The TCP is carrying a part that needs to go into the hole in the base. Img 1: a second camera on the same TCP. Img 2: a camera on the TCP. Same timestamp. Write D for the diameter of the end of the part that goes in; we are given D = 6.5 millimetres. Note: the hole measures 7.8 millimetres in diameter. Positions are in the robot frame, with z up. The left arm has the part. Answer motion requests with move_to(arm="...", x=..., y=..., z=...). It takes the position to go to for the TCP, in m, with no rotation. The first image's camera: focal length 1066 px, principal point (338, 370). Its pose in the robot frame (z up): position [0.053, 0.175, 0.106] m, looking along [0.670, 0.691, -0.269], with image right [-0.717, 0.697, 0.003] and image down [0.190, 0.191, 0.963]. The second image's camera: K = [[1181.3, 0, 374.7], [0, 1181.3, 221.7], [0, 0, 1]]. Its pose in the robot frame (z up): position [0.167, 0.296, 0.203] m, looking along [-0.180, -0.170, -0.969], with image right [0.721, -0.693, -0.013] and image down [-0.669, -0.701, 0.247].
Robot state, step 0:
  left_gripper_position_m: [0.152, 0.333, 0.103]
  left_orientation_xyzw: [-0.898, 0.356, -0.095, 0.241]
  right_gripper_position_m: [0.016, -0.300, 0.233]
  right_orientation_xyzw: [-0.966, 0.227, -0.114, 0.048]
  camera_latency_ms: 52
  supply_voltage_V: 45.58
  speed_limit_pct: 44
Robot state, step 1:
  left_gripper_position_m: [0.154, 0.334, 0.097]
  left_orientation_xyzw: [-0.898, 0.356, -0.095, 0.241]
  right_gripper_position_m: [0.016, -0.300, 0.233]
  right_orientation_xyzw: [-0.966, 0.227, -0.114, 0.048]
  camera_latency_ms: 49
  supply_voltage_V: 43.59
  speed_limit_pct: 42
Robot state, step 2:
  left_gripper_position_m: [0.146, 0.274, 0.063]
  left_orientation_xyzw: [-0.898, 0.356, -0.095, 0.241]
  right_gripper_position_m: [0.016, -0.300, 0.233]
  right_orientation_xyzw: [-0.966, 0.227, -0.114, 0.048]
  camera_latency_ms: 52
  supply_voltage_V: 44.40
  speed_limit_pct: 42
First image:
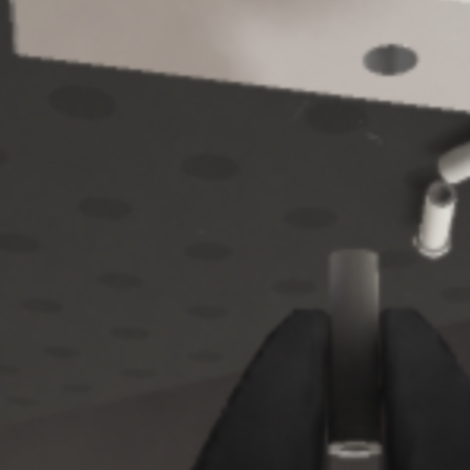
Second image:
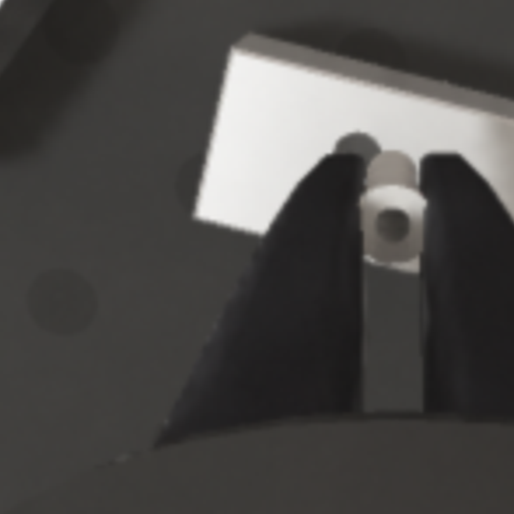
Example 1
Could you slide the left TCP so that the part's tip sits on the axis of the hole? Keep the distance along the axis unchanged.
move_to(arm="left", x=0.140, y=0.275, z=0.063)
